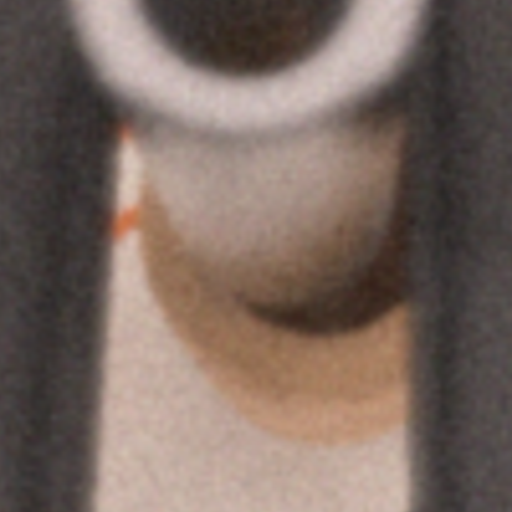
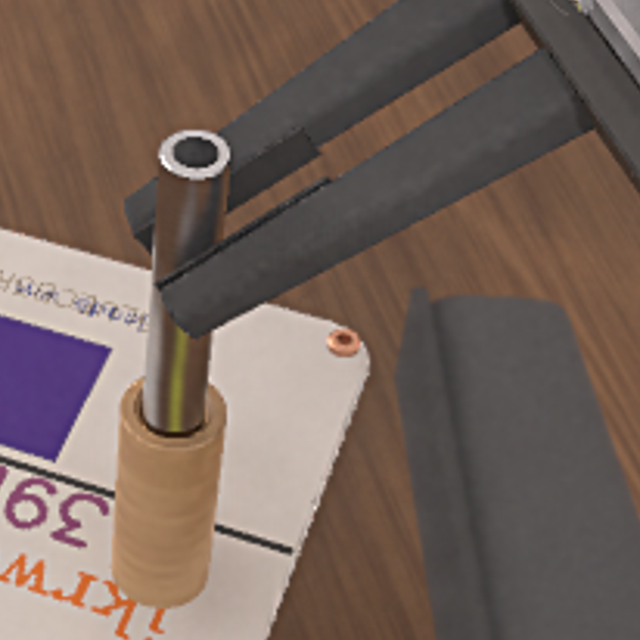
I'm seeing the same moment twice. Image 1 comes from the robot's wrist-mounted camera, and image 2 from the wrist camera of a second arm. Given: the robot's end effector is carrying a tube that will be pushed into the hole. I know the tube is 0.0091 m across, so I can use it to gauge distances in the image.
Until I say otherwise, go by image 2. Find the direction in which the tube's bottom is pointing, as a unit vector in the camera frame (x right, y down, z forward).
[0.02, 0.69, 0.72]
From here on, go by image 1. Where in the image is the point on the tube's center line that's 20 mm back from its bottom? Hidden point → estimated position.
(270, 126)
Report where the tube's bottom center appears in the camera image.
(281, 195)
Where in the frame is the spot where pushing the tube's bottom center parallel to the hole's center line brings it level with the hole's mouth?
(282, 201)
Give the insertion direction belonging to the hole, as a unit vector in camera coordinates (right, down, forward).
[0.04, 0.22, 0.98]
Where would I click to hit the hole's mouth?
(321, 217)
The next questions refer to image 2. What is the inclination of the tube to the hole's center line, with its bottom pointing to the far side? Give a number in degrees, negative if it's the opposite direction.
0
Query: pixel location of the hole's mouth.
(173, 408)
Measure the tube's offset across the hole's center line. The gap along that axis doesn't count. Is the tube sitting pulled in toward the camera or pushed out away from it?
Pulled in toward the camera, 1.7 mm.
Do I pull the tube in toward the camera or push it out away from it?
Push it out away from the camera, 1.7 mm.
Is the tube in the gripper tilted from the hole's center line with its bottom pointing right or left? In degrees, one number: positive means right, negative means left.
0
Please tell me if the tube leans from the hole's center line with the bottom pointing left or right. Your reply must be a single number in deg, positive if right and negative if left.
0
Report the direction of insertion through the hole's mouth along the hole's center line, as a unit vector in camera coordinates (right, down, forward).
[0.02, 0.69, 0.72]
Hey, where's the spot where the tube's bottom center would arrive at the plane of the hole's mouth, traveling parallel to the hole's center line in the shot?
(172, 417)
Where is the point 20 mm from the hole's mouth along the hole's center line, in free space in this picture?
(181, 313)
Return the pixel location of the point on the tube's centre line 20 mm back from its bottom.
(181, 312)
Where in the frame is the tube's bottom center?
(173, 408)
